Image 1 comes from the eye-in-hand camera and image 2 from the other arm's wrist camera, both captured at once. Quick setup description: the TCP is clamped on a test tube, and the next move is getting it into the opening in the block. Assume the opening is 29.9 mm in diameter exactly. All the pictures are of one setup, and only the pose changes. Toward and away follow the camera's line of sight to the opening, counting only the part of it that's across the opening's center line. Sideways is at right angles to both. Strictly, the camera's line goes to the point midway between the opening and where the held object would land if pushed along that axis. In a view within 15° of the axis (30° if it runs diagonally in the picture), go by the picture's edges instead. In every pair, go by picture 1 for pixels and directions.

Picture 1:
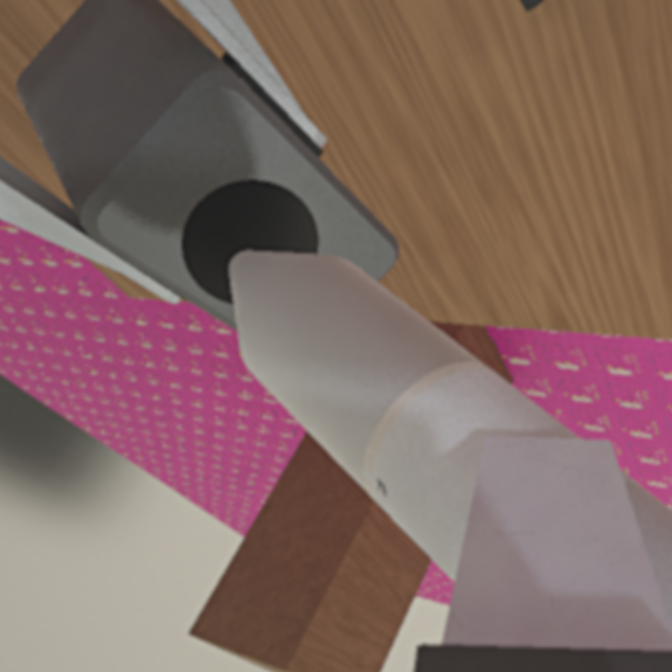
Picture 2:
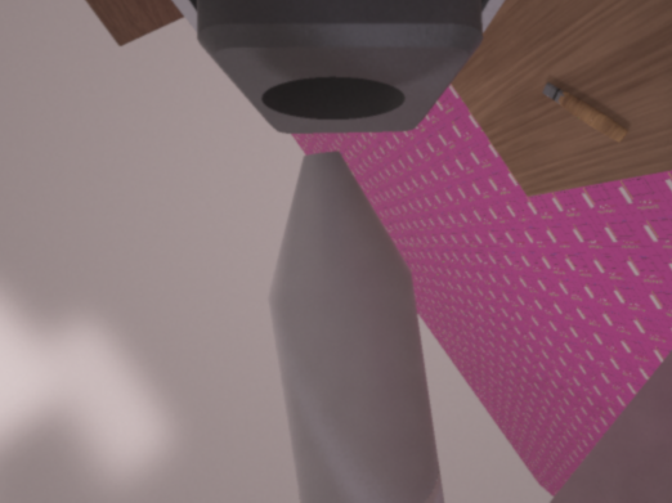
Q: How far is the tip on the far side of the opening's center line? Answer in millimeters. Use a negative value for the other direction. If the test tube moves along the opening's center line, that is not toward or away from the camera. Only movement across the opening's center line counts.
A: -4
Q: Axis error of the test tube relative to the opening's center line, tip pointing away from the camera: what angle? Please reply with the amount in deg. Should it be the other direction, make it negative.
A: -3.3
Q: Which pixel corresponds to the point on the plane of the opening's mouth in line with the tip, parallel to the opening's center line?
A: (227, 241)

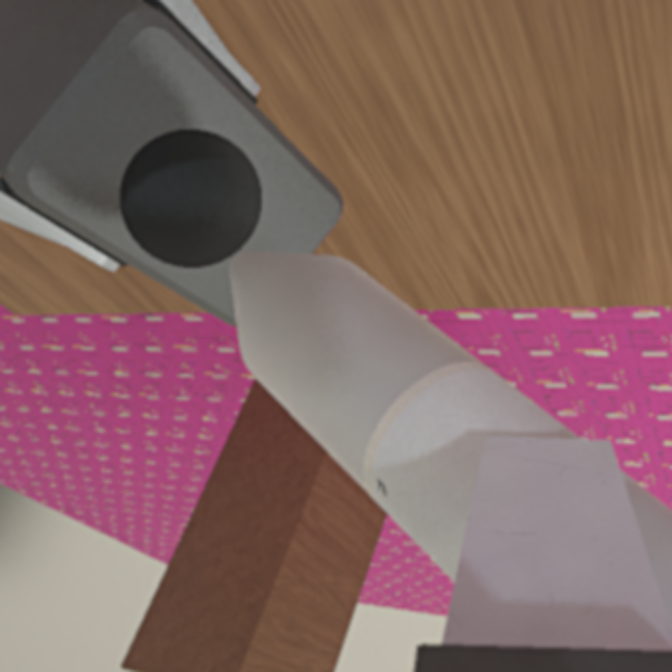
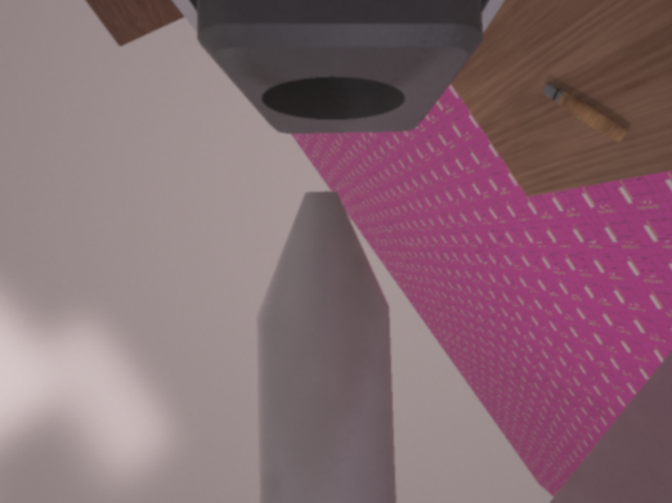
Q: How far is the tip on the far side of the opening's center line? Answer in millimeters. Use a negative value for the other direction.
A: 5
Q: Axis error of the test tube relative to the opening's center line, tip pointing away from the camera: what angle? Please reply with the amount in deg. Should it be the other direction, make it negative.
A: 0.0
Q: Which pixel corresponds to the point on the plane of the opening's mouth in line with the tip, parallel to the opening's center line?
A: (204, 230)

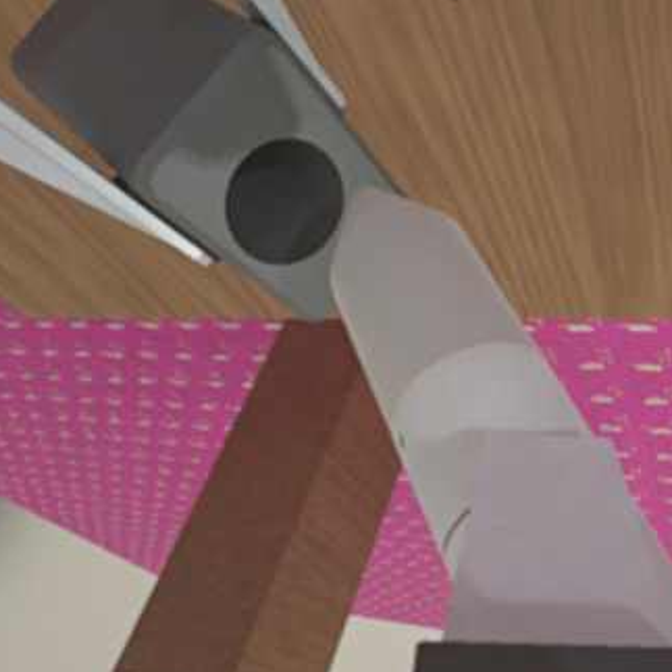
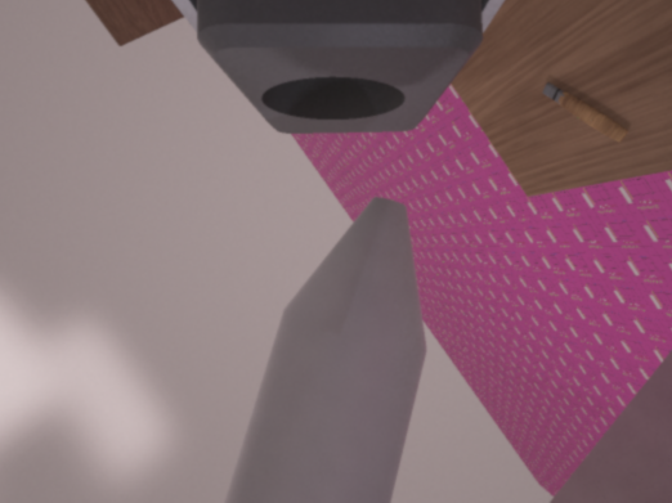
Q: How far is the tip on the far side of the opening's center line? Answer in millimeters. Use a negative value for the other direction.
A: 0
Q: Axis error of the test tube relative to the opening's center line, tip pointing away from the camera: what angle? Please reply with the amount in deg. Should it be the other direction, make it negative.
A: 9.2
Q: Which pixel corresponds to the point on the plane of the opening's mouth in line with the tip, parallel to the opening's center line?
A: (313, 165)

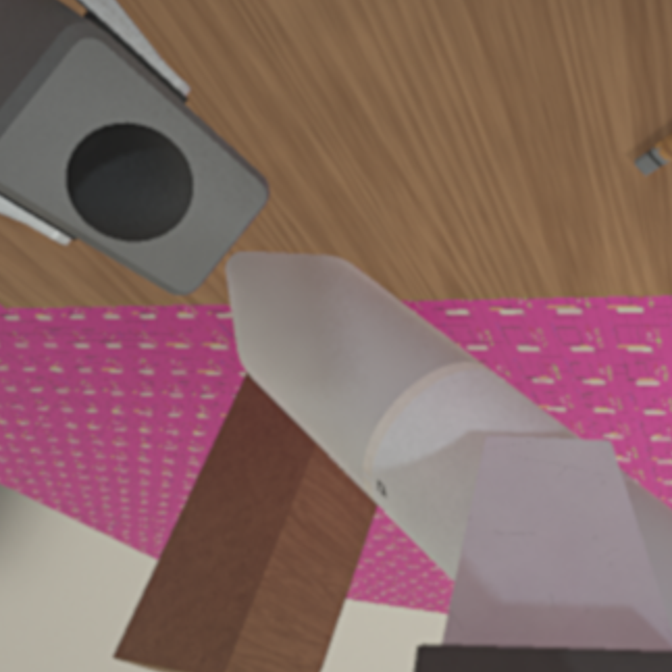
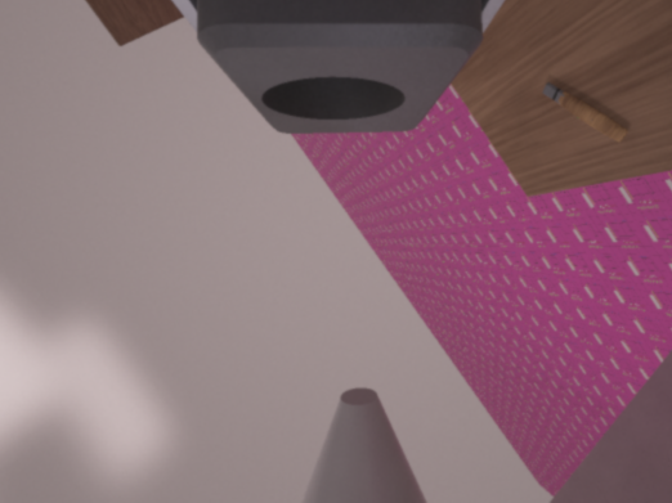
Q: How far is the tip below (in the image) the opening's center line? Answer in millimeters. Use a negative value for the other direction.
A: -6
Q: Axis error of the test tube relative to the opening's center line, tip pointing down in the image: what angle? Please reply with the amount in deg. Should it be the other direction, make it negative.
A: -0.1
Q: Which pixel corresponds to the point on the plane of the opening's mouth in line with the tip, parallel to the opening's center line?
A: (125, 163)

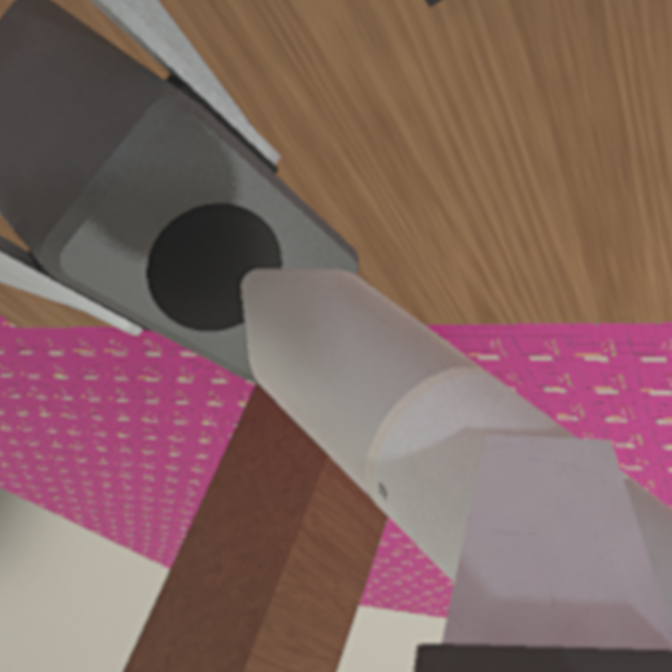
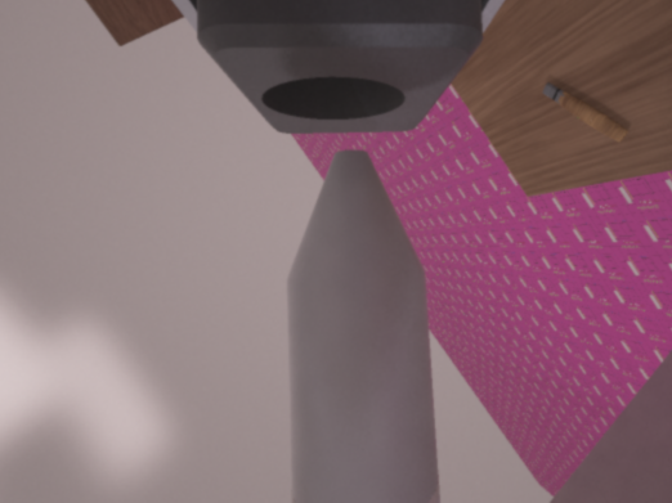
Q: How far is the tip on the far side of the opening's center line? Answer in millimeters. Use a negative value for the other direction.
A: 1
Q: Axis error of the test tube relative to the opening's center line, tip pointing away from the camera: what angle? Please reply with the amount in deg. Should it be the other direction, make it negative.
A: 3.1
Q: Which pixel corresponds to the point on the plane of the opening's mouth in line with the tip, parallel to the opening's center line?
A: (233, 263)
